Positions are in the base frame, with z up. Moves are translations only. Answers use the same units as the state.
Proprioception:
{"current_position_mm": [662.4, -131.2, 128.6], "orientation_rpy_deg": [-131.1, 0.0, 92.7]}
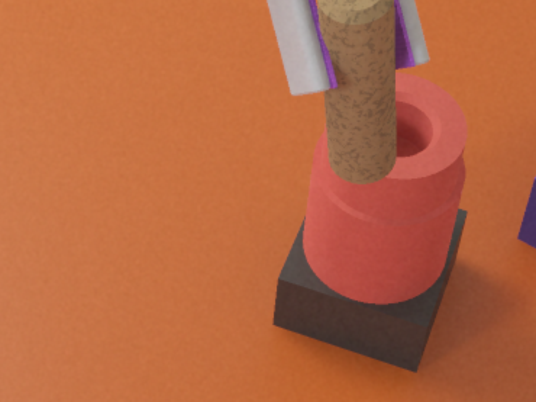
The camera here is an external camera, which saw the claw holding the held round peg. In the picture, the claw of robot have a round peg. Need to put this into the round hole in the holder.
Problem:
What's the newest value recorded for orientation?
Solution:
[-131.1, 0.0, 92.7]

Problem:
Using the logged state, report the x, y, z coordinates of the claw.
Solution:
[662.4, -131.2, 128.6]
